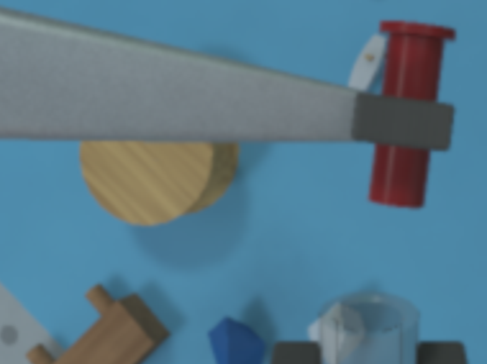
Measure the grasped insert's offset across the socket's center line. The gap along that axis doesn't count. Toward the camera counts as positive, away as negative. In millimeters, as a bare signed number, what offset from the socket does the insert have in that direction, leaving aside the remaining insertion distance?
-12.3
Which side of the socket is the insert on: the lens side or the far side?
the far side
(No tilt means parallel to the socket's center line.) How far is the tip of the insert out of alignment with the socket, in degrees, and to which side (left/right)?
7 degrees, left
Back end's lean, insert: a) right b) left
a
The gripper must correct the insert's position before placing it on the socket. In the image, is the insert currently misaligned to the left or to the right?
To the right
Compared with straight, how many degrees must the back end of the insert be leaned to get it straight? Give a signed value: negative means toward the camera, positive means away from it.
-12°
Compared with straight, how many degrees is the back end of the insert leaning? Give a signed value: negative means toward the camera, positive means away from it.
+12°
